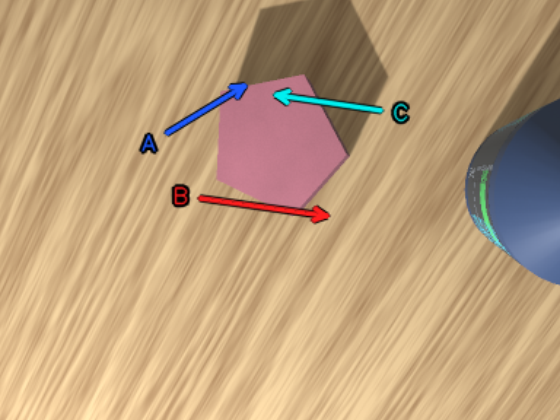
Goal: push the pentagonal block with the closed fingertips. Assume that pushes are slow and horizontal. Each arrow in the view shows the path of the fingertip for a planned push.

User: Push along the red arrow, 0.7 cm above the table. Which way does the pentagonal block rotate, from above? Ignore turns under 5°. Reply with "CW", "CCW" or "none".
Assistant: CCW
